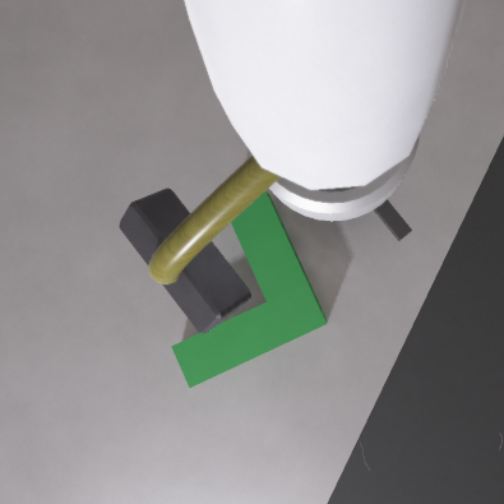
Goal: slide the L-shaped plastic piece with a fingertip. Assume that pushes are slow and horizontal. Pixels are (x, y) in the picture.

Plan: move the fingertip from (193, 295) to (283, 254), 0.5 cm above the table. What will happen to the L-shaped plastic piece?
It slides, and turns clockwise by about 10° (seen from above).
